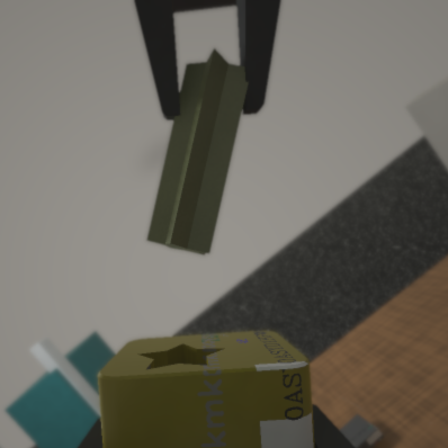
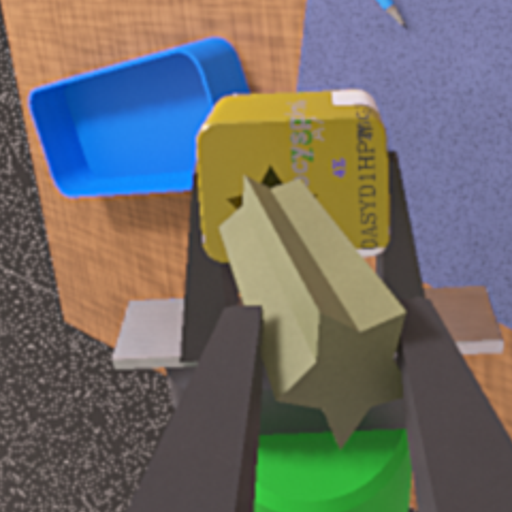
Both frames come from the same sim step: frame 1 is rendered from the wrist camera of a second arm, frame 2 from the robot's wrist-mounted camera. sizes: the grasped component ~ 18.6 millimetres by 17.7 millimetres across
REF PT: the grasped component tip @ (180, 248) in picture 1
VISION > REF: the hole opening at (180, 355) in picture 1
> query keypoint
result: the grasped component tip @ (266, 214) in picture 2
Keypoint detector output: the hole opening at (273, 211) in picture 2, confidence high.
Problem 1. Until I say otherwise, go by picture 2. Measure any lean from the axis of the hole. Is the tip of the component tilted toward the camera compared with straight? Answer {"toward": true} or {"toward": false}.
{"toward": false}

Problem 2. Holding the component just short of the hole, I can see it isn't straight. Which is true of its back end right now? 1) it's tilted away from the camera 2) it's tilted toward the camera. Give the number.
2

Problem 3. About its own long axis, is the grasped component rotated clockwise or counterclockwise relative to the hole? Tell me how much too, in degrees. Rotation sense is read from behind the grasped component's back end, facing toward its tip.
Counterclockwise, 23°

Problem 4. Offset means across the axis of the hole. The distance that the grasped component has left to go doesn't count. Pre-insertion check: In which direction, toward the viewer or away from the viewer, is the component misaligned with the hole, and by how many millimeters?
Toward the viewer, 11.7 mm

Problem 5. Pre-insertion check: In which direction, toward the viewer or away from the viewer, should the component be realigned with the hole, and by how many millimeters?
Away from the viewer, 11.7 mm

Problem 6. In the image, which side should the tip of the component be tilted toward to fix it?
Right

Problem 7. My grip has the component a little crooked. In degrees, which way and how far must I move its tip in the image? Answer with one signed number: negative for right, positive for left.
-16°
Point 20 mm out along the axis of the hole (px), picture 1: (174, 275)
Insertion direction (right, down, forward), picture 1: [0.07, 1.00, 0.03]
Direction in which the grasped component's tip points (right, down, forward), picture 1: [-0.22, 0.98, 0.00]
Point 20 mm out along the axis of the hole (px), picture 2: (266, 251)
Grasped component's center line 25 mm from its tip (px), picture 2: (298, 272)
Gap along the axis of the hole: 27.4 mm
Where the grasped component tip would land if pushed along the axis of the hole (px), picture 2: (275, 166)
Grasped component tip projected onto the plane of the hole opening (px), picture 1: (186, 343)

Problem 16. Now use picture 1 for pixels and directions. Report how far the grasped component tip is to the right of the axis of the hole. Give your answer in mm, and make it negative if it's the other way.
+1.9

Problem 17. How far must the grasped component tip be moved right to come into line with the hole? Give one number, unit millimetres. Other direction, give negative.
-1.9

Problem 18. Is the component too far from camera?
Yes

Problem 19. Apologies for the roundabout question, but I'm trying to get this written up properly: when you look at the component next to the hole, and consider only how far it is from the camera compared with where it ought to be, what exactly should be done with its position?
Move it closer to the camera
